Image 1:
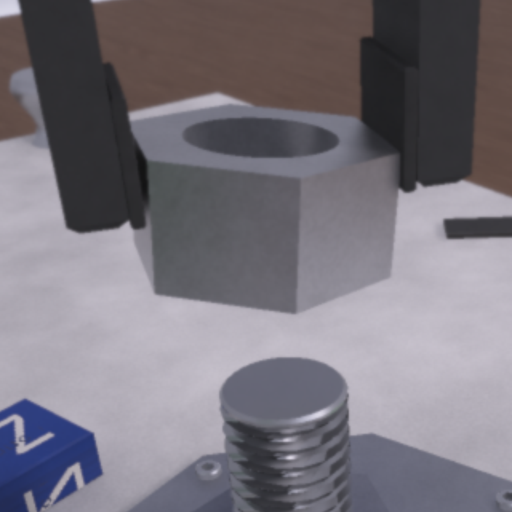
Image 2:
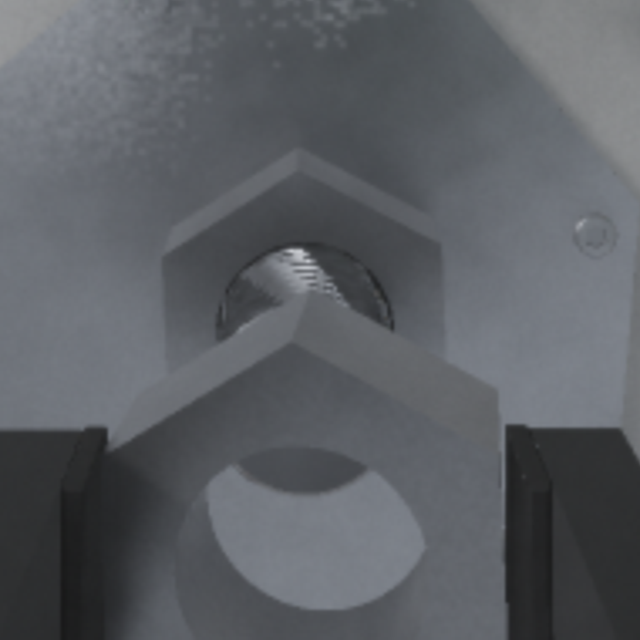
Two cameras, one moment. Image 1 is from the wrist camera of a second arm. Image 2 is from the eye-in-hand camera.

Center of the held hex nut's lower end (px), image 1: x=259, y=261
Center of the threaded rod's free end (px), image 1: x=283, y=386
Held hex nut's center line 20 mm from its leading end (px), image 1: x=261, y=139
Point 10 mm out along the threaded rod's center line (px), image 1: x=279, y=337
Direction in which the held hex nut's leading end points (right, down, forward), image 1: [-0.05, 0.84, 0.54]
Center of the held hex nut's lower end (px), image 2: x=321, y=495
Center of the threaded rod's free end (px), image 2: x=305, y=402
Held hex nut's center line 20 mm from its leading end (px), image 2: x=301, y=573
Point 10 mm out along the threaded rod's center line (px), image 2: x=305, y=428
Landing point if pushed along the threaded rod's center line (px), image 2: x=319, y=427
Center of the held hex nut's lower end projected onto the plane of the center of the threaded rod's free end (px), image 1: x=270, y=380
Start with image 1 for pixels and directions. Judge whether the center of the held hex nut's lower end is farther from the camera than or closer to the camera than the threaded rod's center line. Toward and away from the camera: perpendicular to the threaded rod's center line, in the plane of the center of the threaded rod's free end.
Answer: Farther
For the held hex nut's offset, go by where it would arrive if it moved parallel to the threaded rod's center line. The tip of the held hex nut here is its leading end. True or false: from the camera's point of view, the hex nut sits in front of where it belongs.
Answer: False
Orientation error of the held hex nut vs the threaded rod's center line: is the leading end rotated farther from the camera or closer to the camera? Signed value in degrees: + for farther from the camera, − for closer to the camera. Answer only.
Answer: -2
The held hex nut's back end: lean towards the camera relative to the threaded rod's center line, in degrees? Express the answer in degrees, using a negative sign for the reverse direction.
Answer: -2
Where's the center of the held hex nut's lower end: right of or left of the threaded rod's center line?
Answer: Left
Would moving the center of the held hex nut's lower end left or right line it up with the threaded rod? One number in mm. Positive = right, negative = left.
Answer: 2.2
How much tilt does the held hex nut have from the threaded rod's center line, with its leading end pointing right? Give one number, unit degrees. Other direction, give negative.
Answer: -5
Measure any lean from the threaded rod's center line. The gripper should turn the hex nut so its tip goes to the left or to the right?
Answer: So the tip goes to the right.
